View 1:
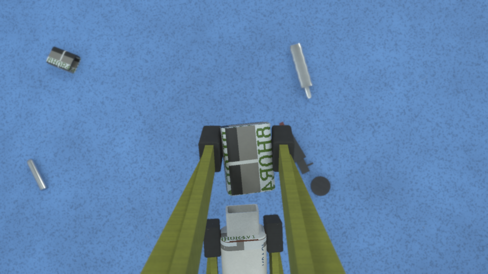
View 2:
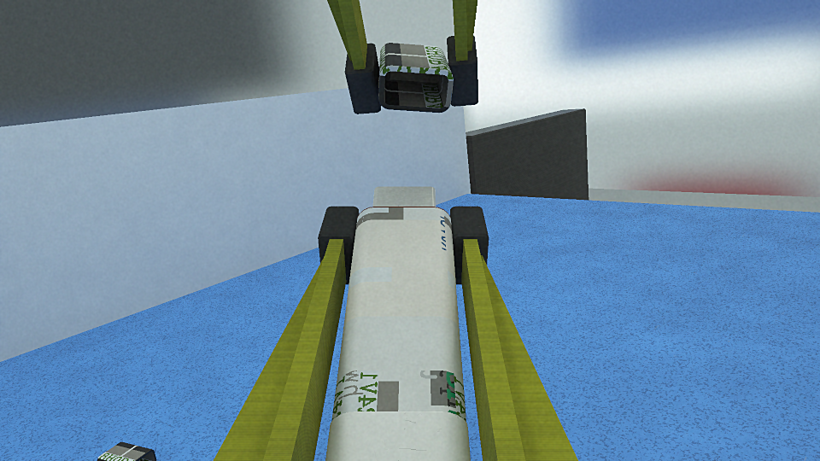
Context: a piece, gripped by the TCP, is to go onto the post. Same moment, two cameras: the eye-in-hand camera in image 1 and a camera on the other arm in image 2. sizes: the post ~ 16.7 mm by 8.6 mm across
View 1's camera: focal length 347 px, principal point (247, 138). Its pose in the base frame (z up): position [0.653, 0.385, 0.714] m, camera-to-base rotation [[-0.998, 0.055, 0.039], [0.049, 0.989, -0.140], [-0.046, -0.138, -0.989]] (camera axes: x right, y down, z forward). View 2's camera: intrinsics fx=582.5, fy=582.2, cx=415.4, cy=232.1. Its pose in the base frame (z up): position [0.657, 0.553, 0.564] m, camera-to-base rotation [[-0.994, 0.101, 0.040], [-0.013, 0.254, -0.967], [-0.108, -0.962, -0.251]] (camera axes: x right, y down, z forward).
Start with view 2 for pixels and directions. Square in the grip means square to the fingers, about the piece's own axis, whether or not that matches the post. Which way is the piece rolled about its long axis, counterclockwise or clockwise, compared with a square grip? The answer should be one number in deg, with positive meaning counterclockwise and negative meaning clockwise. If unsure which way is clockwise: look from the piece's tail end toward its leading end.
10

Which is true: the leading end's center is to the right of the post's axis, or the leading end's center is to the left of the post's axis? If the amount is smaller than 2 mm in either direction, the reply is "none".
Right

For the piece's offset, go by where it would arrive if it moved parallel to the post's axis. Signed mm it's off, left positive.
-2.6 mm

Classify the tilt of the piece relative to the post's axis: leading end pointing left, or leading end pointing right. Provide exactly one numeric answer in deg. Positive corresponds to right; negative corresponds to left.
3

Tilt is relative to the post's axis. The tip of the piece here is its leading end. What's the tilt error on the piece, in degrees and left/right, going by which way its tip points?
3° right

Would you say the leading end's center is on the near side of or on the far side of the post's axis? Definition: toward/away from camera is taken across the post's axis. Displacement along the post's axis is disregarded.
Near side

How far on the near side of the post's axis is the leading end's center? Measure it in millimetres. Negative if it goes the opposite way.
22.6

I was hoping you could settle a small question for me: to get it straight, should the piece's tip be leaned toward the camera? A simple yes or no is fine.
No

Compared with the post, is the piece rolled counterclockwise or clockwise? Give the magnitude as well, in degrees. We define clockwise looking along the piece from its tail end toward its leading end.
Counterclockwise, 5 deg
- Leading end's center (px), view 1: (250, 189)
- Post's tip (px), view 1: (241, 208)
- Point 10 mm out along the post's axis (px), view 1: (241, 190)
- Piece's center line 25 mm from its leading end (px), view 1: (245, 132)
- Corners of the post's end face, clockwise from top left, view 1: (225, 205), (257, 203), (259, 211), (225, 213)
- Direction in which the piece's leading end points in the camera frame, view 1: [0.09, 0.99, 0.13]
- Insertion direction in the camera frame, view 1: [0.03, 0.96, 0.28]
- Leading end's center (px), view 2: (415, 90)
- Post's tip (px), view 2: (405, 199)
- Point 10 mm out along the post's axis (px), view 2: (405, 179)
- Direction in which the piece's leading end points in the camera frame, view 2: [0.05, 0.50, -0.86]
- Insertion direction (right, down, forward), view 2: [0.00, 0.63, -0.77]
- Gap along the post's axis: 20.9 mm
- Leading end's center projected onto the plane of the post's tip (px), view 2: (415, 126)
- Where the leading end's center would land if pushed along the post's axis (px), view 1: (251, 231)

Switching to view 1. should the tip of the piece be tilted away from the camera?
yes
